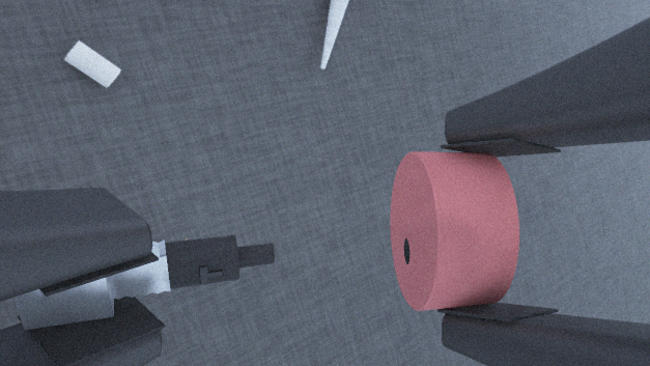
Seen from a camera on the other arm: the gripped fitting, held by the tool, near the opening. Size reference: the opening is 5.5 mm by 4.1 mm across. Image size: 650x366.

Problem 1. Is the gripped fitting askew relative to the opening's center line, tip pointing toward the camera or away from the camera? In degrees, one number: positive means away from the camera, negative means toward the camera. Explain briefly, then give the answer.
If it were straight, the gripped fitting would be seen about 85° from end-on
It's seen about 82° from end-on
Its tail end leans 85 - 82 = 3° toward the camera, so its tip points away from the camera
Final answer: 3

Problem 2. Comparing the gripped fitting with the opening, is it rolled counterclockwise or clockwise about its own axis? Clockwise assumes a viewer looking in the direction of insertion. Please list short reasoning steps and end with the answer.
Across its tip, its midline runs from [272, 262] to [273, 244]
Matched to the opening, that would run from [274, 264] to [271, 241]
So it's rolled about 44° clockwise
Final answer: Clockwise

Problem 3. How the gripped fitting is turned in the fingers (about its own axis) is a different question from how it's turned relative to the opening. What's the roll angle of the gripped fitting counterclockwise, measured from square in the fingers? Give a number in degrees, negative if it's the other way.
-9

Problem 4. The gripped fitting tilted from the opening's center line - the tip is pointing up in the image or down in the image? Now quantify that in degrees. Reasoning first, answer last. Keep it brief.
Tip at [273, 253]
20 mm back along its center line: [161, 266]
If it were straight, that would be at [161, 259]
The difference has a component of 7.7 px down in the image
At about 5.36 px/mm, that's 7.7 / 5.36 = 1.4 mm
Its tail end leans asin(1.4 / 20) = 4° that way, so its tip points up in the image
Final answer: Up, 4°

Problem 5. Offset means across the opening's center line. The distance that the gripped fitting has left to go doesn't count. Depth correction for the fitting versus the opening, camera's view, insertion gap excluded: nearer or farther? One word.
nearer

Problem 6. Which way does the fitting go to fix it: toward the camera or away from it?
Toward the camera, 6.7 mm.

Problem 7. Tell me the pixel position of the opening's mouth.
[406, 251]

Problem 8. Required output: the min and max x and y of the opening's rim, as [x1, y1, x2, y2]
[403, 238, 409, 264]

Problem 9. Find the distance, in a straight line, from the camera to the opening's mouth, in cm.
12.4 cm

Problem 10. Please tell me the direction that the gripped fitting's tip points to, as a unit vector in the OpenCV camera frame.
[0.89, -0.11, 0.44]

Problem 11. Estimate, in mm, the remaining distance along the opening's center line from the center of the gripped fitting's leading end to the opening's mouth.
25.8 mm

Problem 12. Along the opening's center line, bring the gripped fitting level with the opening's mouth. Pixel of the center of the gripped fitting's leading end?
[397, 246]

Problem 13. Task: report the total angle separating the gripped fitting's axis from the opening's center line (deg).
5°
